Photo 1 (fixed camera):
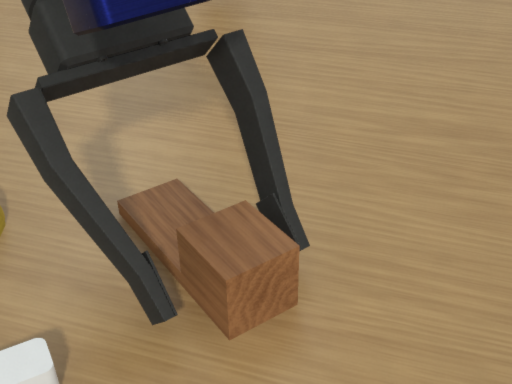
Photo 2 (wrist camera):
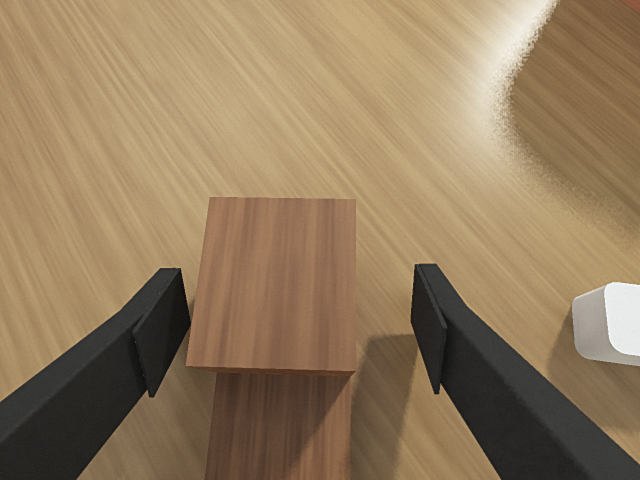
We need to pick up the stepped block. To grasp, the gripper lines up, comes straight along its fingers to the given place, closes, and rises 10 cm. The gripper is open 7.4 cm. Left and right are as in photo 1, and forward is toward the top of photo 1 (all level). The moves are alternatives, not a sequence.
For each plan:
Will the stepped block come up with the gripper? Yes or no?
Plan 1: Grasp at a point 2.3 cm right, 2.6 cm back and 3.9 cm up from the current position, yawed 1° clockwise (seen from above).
No
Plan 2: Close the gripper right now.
Yes
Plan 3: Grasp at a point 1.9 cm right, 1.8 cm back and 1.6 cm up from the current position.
Yes
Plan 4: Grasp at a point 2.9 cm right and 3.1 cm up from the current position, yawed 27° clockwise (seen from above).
No
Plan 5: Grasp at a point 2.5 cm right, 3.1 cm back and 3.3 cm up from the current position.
No
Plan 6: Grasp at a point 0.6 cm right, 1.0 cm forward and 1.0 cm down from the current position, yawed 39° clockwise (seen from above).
No
